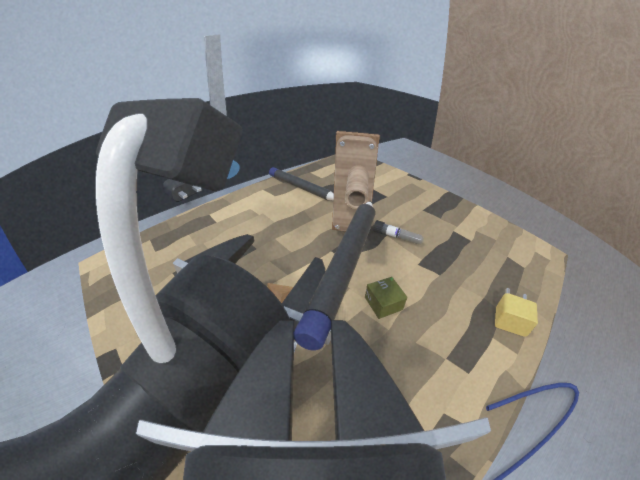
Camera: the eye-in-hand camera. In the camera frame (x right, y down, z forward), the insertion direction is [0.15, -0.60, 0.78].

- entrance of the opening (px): (356, 199)
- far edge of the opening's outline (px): (356, 206)
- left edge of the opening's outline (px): (348, 199)
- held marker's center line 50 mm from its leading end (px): (353, 240)
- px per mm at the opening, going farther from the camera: 1.1
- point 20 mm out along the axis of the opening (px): (355, 213)
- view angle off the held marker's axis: 28 degrees
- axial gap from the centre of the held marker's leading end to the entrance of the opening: 15 mm
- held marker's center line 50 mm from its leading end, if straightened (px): (370, 246)
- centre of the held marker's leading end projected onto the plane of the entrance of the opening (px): (370, 191)
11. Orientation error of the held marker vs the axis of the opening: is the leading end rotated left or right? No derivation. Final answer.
right
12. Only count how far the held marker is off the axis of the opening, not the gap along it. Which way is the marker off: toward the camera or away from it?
Toward the camera, 7 mm.
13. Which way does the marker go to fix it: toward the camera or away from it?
Away from the camera, 7 mm.
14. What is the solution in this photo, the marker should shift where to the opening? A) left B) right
A
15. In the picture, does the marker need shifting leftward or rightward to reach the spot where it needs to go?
It needs shifting leftward.
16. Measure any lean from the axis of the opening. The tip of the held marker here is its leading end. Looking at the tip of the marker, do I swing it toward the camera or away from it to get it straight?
Toward
